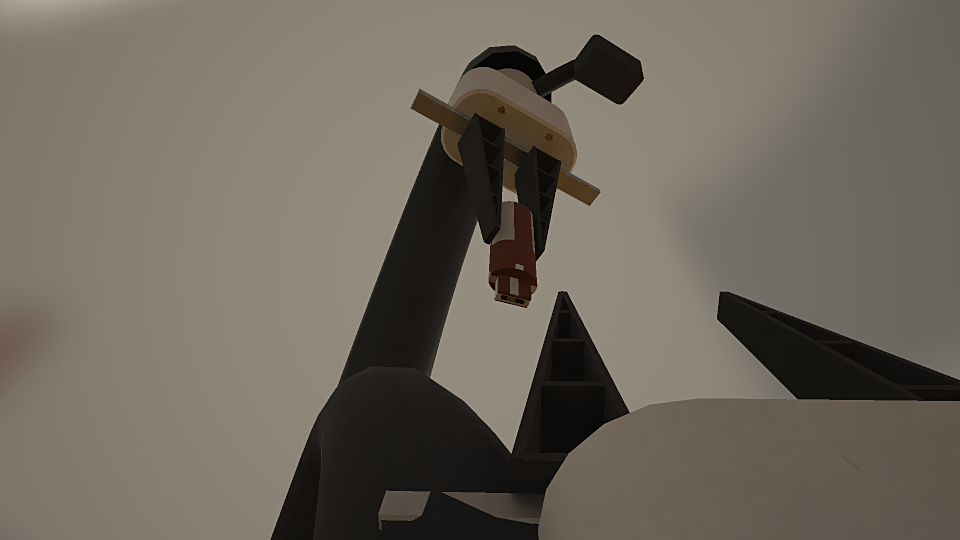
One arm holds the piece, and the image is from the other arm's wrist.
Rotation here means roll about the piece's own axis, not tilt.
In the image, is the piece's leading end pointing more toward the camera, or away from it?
Toward
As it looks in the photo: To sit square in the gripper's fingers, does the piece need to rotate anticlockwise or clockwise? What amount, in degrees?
14 degrees clockwise
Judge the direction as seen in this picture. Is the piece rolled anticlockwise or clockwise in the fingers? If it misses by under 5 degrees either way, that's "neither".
Anticlockwise
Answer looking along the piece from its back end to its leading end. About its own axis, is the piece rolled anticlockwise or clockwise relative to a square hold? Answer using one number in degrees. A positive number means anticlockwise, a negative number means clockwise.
-14
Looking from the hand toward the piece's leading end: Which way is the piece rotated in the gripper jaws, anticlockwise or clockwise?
Clockwise
